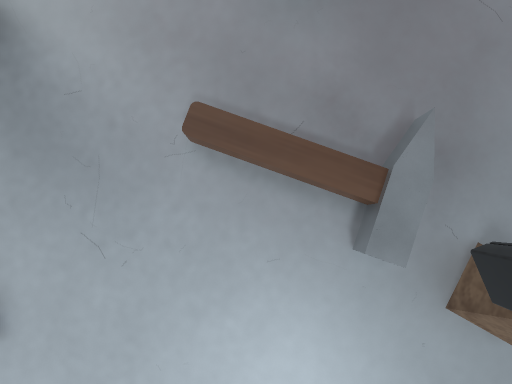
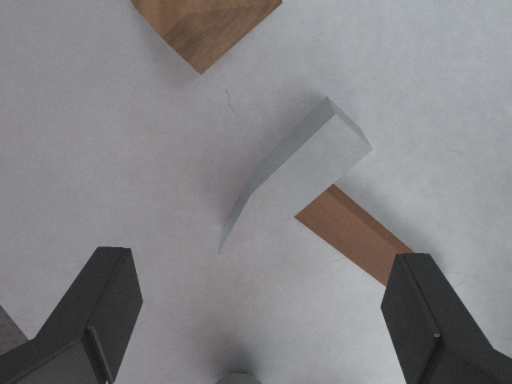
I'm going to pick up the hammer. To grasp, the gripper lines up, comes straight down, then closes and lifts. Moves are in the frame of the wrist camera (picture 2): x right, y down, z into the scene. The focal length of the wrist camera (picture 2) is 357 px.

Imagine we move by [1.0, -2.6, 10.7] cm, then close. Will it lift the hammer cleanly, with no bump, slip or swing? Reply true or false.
false

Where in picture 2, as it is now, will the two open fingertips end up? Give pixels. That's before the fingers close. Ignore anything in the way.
[216, 188] and [336, 190]

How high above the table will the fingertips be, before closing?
1.8 cm

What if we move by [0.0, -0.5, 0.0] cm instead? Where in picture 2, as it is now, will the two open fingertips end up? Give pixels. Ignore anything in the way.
[137, 259] and [387, 264]

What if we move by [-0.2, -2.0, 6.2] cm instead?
[179, 201] and [332, 204]

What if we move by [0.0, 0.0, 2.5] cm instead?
[160, 259] and [360, 263]

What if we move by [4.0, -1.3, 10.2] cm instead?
[267, 209] and [391, 212]
